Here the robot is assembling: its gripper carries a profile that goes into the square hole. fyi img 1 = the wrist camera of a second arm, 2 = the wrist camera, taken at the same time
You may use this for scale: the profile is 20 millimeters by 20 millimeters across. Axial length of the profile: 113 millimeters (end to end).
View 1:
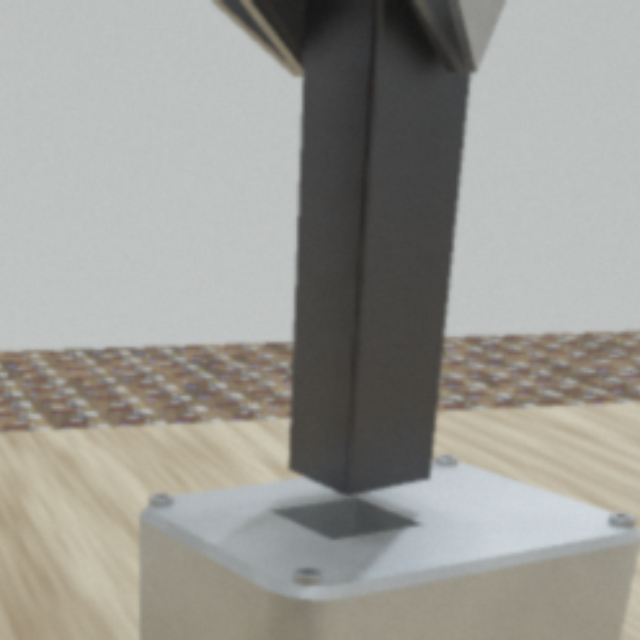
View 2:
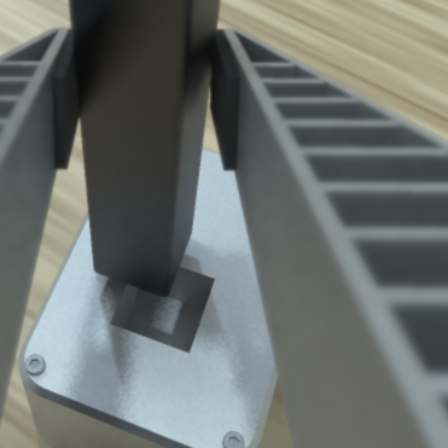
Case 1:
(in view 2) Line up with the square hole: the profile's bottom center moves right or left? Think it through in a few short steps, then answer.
Bottom at (143, 249), square hole at (163, 300)
Gap along the axis ≈ 5.0 mm
Pushed straight in, it lands at (143, 258)
Its miss has a component of 21.5 px left
Scale that way ≈ 3.97 px/mm
Offset = 21.5 / 3.97 = 5.4 mm
So: right
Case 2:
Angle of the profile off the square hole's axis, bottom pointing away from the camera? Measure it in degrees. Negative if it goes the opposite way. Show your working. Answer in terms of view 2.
If it were straight, the profile would be seen about 28° from end-on
It's seen about 25° from end-on
Its top leans 28 - 25 = 3° closer to the camera, so its bottom points farther from the camera
So: 3
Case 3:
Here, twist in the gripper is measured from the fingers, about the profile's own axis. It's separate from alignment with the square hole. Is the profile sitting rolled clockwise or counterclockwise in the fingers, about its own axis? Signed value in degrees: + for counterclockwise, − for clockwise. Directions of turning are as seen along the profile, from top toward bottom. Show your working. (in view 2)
Across its bottom, its midline runs from (106, 236) to (180, 262)
Square in the fingers, that would run from (103, 248) to (183, 249)
So it's rolled about 20° clockwise
So: -20
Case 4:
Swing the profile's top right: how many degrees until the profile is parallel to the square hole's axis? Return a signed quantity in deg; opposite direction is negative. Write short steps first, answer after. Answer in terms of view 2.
Bottom at (143, 249)
50 mm back along its center line: (145, 144)
If it were straight, that would be at (144, 134)
The difference has a component of 1.5 px right
At about 4.86 px/mm, that's 1.5 / 4.86 = 0.3 mm
Its top leans asin(0.3 / 50) = 0° that way
So: 0
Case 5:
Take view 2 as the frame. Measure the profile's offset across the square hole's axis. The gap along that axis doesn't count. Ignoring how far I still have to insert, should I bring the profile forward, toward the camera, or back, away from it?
I should bring it forward.
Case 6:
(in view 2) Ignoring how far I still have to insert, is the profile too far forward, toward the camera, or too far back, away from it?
It's too far back.
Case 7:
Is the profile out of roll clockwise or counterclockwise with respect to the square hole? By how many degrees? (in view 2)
0°
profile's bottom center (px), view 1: (358, 473)
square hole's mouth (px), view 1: (345, 517)
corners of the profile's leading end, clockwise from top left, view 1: (284, 468), (369, 453), (434, 478), (346, 496)
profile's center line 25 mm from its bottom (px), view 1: (367, 335)
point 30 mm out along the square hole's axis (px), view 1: (360, 345)
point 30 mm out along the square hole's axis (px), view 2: (166, 242)
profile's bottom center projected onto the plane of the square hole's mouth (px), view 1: (356, 499)
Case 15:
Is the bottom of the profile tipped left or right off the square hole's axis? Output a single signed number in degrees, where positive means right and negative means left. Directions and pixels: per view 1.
1
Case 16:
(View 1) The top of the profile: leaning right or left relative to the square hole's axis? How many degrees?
1° left
